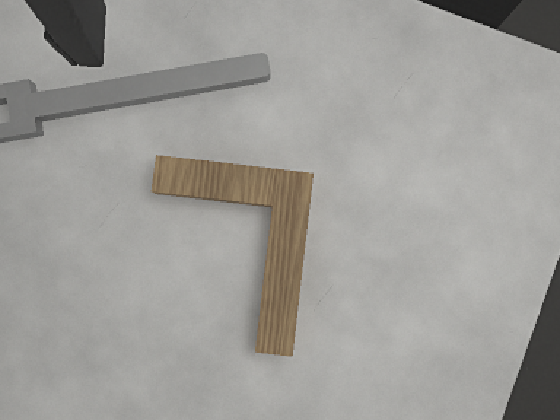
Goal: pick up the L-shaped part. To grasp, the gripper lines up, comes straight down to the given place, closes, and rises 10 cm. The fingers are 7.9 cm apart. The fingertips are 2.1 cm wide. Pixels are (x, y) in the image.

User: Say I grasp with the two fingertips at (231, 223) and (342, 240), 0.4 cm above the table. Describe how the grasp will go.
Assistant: It's held firmly, and lifts cleanly.
